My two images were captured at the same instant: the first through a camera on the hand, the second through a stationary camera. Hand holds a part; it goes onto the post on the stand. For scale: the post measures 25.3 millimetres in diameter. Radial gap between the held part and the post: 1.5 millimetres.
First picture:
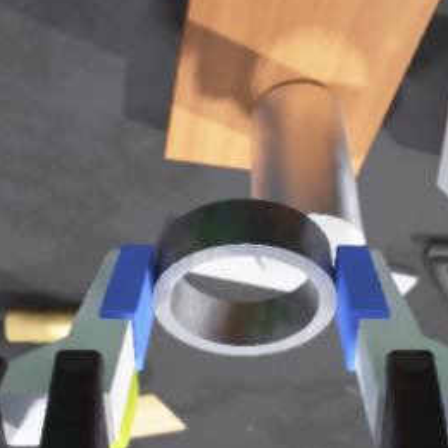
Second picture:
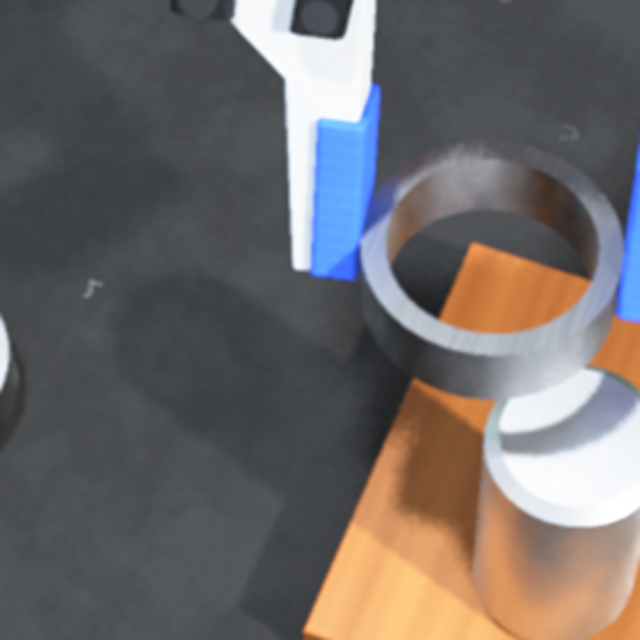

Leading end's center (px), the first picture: (244,259)
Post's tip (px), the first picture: (309,257)
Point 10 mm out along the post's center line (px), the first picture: (312,294)
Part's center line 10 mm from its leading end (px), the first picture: (244,299)
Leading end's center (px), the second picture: (489,292)
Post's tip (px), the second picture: (576,436)
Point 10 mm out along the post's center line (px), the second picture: (582,402)
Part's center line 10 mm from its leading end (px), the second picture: (492,250)
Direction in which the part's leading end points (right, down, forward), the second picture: [-0.07, 0.54, 0.84]
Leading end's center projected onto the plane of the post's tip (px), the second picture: (485,332)
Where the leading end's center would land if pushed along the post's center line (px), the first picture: (243,217)
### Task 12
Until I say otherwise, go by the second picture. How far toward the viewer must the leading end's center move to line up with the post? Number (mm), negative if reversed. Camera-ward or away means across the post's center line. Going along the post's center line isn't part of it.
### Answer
14.6
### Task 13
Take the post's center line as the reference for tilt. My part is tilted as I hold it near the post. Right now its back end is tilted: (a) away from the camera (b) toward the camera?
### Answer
a
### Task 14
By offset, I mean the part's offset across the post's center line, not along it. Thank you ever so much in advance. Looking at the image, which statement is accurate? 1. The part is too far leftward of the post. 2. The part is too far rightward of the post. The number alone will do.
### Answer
1
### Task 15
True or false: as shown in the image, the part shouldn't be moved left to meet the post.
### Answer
True
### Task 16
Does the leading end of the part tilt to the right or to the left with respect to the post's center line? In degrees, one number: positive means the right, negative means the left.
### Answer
0
